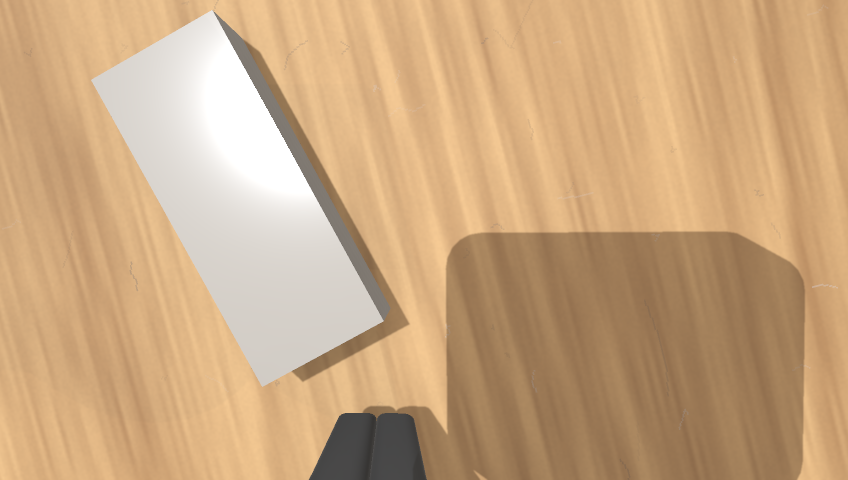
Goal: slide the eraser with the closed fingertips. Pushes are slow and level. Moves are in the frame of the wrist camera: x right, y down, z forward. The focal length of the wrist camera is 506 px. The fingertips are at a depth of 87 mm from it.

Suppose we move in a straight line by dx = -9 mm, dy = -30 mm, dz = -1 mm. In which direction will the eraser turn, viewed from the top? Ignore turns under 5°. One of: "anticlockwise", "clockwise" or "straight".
anticlockwise

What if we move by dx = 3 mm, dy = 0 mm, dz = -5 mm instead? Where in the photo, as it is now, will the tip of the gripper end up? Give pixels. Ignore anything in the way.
(395, 443)
